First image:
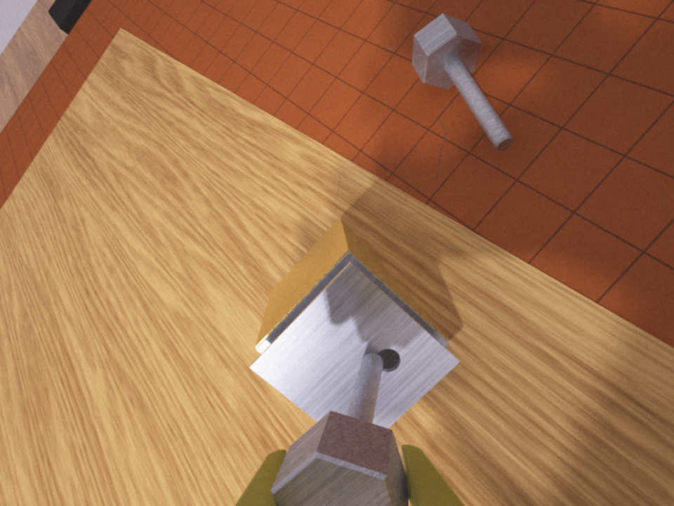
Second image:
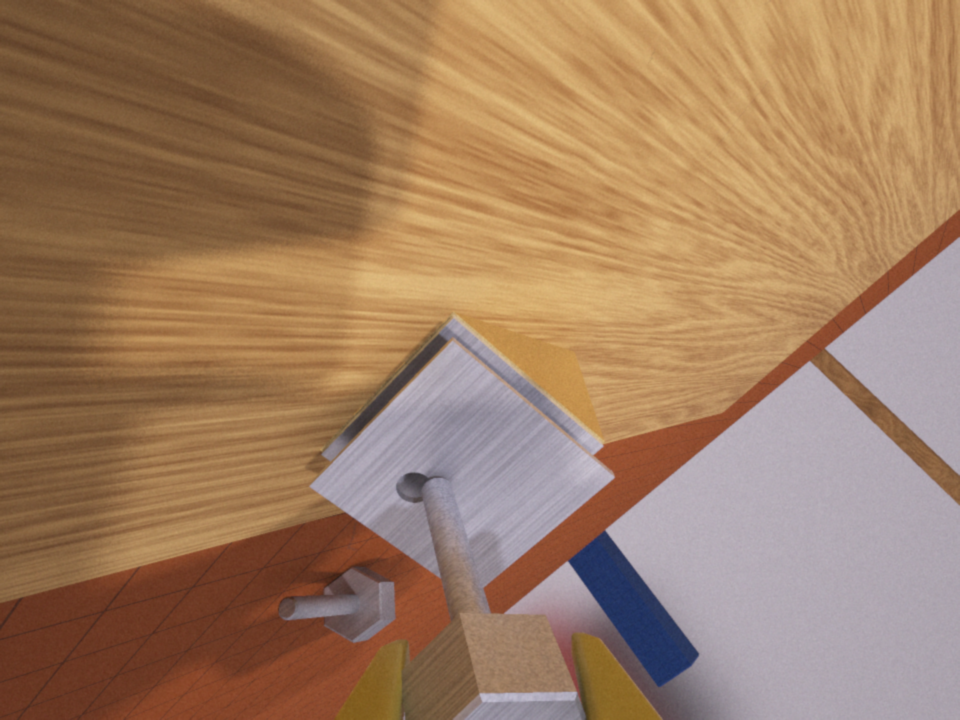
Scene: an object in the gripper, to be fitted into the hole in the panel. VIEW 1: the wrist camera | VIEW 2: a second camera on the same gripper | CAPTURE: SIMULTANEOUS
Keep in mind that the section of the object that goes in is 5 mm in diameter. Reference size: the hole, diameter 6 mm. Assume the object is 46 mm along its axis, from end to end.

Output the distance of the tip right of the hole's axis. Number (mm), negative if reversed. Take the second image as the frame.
4
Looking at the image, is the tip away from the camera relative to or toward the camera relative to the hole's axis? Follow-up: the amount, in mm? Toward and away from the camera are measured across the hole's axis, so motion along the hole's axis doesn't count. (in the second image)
0 mm
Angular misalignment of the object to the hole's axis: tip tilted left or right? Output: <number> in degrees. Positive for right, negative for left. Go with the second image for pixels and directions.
-11.1
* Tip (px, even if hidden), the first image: (372, 361)
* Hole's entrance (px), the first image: (387, 360)
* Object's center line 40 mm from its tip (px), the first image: (344, 483)
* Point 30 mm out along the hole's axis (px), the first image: (408, 441)
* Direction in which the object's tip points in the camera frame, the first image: [0.19, -0.23, 0.95]
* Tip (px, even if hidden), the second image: (436, 489)
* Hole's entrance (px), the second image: (414, 487)
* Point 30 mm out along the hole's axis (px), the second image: (396, 633)
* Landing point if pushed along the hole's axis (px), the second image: (436, 487)
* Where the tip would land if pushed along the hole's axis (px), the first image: (372, 360)
